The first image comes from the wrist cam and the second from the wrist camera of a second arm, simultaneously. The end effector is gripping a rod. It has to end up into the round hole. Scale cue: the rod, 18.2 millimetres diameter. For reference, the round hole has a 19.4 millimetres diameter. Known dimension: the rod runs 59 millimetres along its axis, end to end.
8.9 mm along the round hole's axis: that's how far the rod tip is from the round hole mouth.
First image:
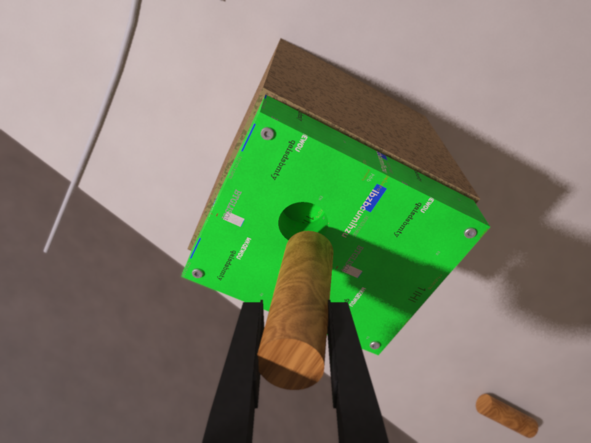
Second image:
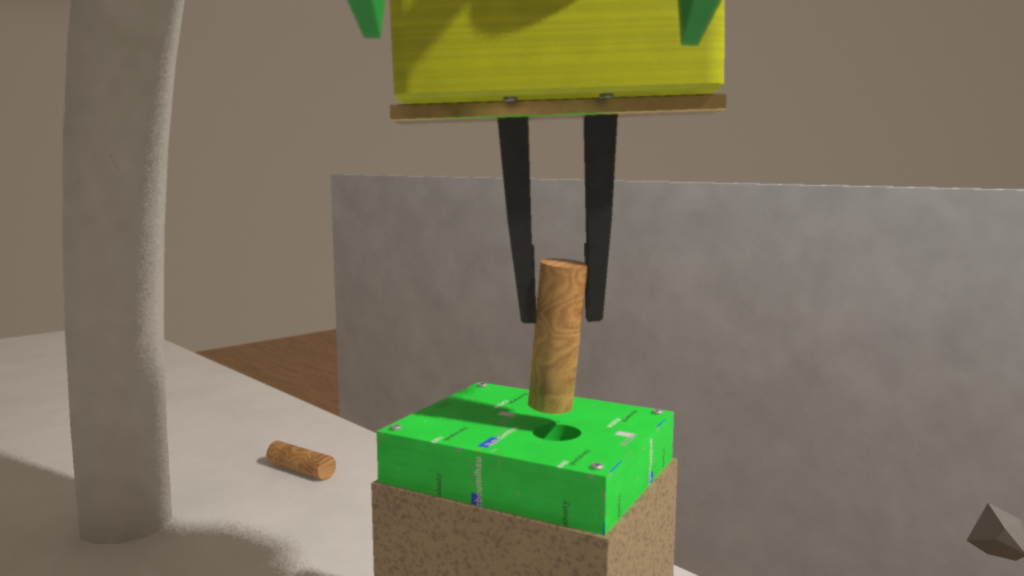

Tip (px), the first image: (309, 252)
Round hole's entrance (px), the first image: (303, 223)
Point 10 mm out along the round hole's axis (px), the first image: (302, 237)
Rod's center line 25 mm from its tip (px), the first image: (302, 290)
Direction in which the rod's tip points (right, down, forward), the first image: [0.11, -0.45, 0.88]
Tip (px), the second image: (550, 405)
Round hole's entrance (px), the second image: (556, 432)
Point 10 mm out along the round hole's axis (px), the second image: (557, 408)
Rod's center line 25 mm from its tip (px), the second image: (555, 346)
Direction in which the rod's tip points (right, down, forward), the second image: [-0.08, 0.97, 0.23]
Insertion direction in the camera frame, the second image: [0.00, 0.99, 0.16]
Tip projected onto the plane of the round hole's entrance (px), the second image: (549, 426)
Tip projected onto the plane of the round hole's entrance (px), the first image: (309, 239)
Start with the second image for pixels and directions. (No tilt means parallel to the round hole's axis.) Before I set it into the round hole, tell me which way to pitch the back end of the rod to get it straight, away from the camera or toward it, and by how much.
Away from the camera by 4°
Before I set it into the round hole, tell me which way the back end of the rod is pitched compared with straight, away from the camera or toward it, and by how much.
Toward the camera by 4°
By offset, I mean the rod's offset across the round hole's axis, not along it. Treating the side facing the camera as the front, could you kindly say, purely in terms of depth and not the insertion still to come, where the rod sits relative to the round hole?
Behind it
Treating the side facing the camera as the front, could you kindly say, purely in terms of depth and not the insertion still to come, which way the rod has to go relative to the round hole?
Toward the front
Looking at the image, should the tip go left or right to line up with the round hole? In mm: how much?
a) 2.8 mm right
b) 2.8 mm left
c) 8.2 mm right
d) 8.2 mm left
a
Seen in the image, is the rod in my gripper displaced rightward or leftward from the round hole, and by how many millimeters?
Leftward, 2.8 mm
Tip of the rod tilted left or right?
Left
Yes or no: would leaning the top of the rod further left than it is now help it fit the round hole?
yes
